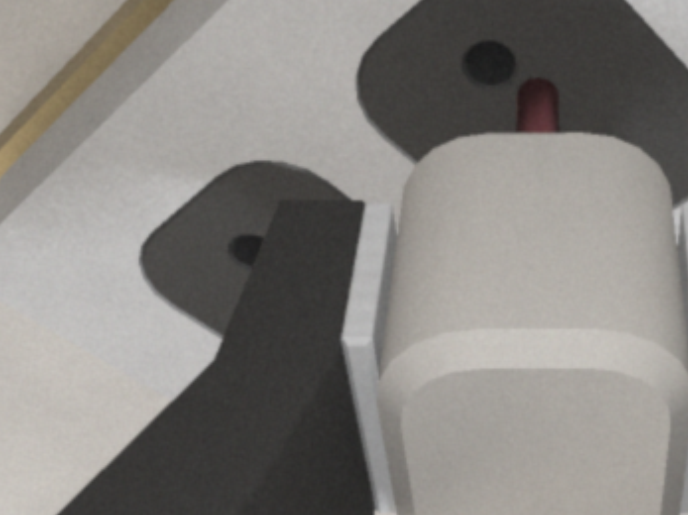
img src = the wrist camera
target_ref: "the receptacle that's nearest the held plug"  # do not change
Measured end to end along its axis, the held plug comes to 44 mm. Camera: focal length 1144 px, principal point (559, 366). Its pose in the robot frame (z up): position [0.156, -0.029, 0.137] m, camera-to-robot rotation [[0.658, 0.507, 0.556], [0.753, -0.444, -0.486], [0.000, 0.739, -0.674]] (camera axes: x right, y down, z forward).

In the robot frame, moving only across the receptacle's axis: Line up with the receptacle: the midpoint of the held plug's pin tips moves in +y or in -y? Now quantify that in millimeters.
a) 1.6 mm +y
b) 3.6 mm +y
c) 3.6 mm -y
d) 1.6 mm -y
a
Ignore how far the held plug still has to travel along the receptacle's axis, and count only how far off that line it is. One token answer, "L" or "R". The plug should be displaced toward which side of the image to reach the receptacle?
R
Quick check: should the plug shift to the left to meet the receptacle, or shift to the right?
It should shift to the right.
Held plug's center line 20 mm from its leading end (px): (538, 291)
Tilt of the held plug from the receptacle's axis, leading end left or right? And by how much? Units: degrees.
0 degrees
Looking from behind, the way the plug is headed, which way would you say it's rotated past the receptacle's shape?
Clockwise.
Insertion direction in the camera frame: [0.00, -0.74, 0.67]
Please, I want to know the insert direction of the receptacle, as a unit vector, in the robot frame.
[0.00, 0.00, -1.00]
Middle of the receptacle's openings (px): (548, 120)
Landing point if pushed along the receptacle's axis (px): (539, 130)
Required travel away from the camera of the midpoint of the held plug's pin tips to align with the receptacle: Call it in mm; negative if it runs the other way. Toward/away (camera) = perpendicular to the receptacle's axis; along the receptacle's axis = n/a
-1.4
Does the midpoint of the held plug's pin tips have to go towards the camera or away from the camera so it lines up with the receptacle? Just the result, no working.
Towards
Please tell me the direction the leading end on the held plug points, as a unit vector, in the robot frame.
[-0.01, 0.00, -1.00]
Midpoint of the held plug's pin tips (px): (539, 165)
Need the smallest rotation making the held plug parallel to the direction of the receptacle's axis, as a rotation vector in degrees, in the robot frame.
[0, 0, 0]
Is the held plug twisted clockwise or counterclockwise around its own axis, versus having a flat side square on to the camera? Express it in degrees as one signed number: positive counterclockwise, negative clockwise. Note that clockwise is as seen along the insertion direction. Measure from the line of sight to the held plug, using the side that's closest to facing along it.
+1
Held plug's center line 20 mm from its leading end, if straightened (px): (536, 290)
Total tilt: 0 degrees
